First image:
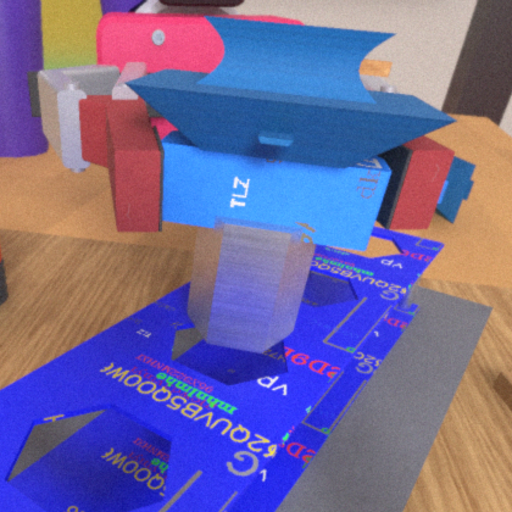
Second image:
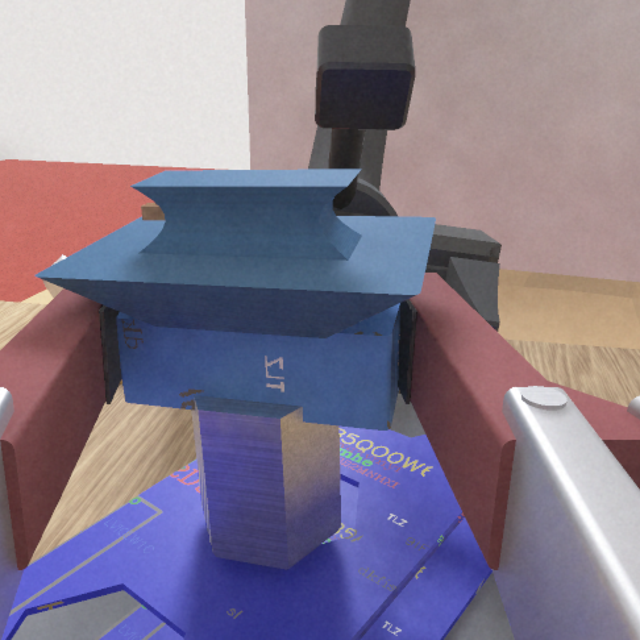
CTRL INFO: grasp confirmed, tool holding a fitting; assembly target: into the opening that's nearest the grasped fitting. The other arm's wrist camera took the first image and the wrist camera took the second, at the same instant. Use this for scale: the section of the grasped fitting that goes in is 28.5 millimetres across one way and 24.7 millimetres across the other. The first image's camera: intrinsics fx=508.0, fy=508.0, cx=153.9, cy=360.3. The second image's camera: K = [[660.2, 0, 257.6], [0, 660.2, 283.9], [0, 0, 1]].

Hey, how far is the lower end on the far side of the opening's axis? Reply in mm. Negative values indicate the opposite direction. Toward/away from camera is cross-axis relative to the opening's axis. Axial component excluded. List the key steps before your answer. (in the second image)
The second image: lower end at [269, 520], opening at [287, 499]
The first image: lower end at [238, 325], opening at [229, 347]
Let g be the gap along the axis, d the offset away from the second image's camera, and s the offset to the right in the second image
s ≈ -3.8 mm
In the second image it looks -3.8 mm out along the axis: 0.79 g + 0.61 d + 0.01 s = -3.8
In the first image it looks 6.1 mm out along the axis: 0.85 g - 0.51 d - 0.14 s = 6.1
Solving: g = 1.6 mm, d = -8.2 mm
=> -8.2

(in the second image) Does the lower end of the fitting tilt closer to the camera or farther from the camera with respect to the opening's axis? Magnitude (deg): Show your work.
If it were straight, the fitting would be seen about 51° from end-on
It's seen about 51° from end-on
Its tail end leans 51 - 51 = 0°
=> 0°

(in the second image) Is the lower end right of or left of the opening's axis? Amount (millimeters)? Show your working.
Lower end at [269, 520], opening at [287, 499]
Gap along the axis ≈ 1.6 mm
Pushed straight in, it lands at [269, 527]
Its miss has a component of 18.7 px left
Scale that way ≈ 4.93 px/mm
Offset = 18.7 / 4.93 = 3.8 mm
=> left, 3.8 mm

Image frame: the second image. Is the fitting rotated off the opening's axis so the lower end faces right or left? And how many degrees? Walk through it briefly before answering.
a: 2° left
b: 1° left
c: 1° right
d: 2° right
Lower end at [269, 520]
50 mm back along its center line: [253, 280]
If it were straight, that would be at [262, 280]
The difference has a component of 8.7 px left
At about 5.86 px/mm, that's 8.7 / 5.86 = 1.5 mm
Its tail end leans asin(1.5 / 50) = 2° that way, so its lower end points right
=> d
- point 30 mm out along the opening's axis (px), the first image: [246, 234]
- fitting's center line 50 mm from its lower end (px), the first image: [278, 123]
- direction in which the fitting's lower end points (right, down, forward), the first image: [-0.08, 0.82, 0.56]
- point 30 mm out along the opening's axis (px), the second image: [285, 371]
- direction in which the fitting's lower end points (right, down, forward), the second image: [0.06, 0.94, 0.34]
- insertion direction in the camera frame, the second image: [0.03, 0.94, 0.34]
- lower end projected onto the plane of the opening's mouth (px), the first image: [237, 331]
